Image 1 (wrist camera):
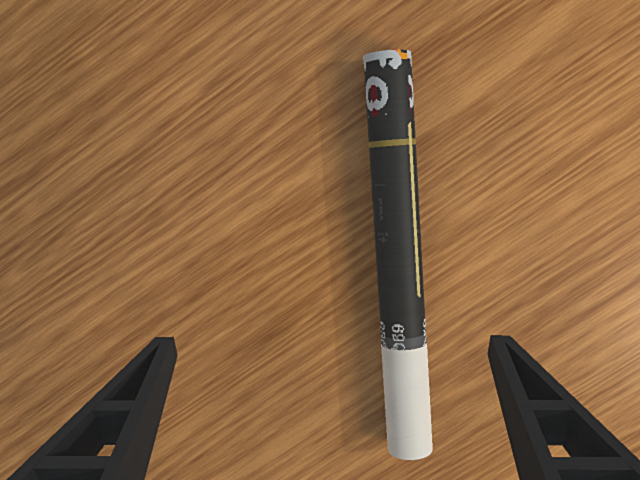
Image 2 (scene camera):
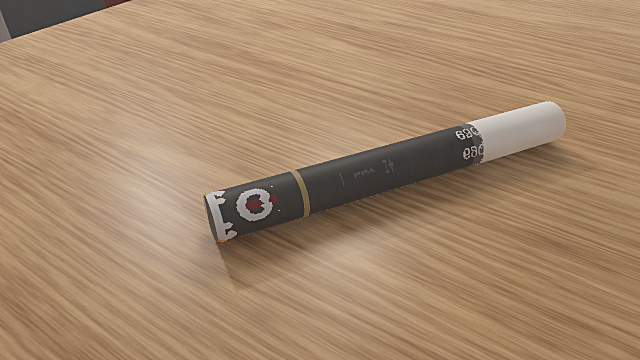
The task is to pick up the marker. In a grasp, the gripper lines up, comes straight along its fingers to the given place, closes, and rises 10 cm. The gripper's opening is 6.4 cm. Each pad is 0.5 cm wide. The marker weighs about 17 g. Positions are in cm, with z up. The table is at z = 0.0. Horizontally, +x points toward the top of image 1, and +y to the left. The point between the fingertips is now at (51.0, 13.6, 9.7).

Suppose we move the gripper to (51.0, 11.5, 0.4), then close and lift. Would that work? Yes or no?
Yes
